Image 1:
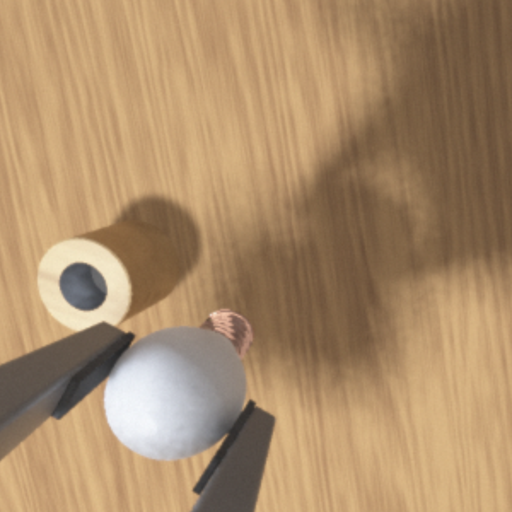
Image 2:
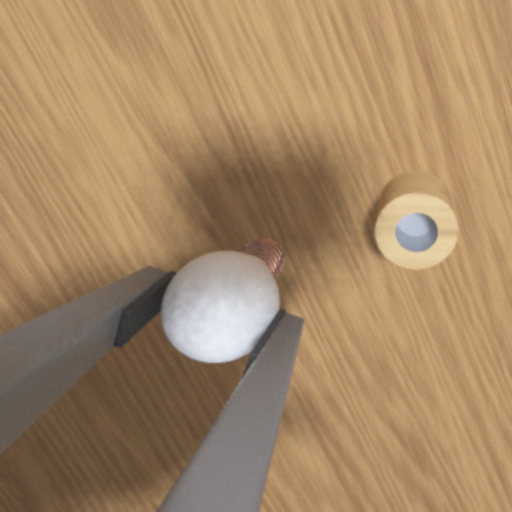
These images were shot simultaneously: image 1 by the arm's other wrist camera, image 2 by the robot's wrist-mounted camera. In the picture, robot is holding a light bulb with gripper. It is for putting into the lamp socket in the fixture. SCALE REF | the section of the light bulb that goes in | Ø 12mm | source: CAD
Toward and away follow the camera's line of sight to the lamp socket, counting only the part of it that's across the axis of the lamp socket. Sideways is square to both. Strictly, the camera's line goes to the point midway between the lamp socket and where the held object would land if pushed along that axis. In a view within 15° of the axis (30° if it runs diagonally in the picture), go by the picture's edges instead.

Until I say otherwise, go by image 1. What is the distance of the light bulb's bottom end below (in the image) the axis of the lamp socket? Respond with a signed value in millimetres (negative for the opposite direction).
26.7
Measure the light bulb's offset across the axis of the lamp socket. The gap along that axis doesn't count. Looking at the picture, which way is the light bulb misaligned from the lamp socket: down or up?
Down
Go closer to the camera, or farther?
Farther.
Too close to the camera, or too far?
Too close.
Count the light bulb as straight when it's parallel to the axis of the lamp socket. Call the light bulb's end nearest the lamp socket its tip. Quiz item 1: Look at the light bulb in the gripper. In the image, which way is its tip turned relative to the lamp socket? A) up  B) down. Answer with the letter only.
A
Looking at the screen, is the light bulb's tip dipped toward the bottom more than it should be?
No
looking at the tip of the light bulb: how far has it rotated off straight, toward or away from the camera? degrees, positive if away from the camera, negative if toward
+3°
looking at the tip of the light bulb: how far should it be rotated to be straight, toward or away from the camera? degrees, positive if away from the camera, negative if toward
-3°
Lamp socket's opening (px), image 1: [83, 286]
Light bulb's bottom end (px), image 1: [229, 332]
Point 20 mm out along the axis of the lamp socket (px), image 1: [20, 314]
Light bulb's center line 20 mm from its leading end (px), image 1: [193, 374]
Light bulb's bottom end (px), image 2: [265, 257]
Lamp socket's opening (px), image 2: [416, 232]
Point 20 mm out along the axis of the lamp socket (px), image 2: [418, 263]
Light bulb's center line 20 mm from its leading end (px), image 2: [235, 291]
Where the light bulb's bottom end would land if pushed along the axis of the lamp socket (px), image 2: [272, 243]
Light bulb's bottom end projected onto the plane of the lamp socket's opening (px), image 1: [245, 319]
